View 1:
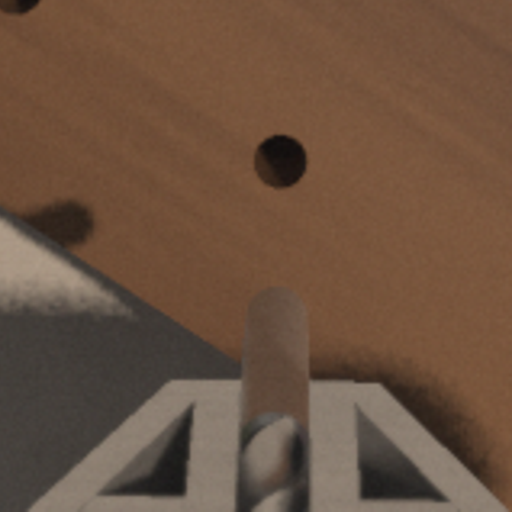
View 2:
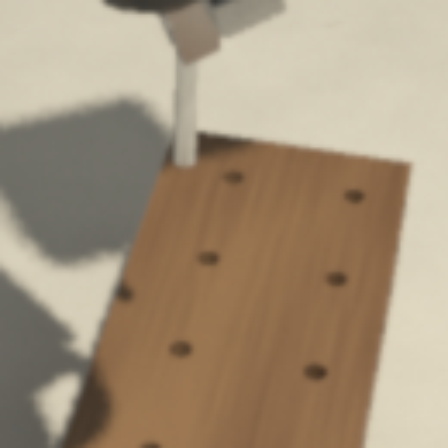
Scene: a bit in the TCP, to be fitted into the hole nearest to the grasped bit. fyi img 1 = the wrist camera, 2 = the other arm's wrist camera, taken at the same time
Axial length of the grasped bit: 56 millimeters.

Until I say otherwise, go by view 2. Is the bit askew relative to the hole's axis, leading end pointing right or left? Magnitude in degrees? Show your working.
Leading end at [184, 161]
20 mm back along its center line: [186, 72]
If it were straight, that would be at [186, 72]
The difference has a component of 0.0 px right
At about 5.75 px/mm, that's 0.0 / 5.75 = 0.0 mm
Its tail end leans asin(0.0 / 20) = 0° that way
So: 0°

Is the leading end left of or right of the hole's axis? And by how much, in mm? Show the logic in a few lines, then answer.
Leading end at [184, 161], hole at [180, 348]
Gap along the axis ≈ 49.7 mm
Pushed straight in, it lands at [180, 349]
Its miss has a component of 0.1 px right
Scale that way ≈ 4.87 px/mm
Offset = 0.1 / 4.87 = 0.0 mm
So: 0.0 mm

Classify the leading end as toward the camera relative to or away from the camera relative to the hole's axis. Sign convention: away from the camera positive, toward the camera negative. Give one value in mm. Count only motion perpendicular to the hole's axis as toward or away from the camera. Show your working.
Leading end at [184, 161], hole at [180, 348]
Gap along the axis ≈ 49.7 mm
Pushed straight in, it lands at [180, 349]
Its miss has a component of 0.3 px toward the camera
Scale that way ≈ 3.52 px/mm
Offset = 0.3 / 3.52 = 0.1 mm
So: -0.1
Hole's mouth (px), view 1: [280, 161]
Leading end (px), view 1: [276, 316]
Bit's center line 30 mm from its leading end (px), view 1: [272, 489]
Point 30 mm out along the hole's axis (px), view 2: [182, 240]
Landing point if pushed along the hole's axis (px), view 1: [281, 162]
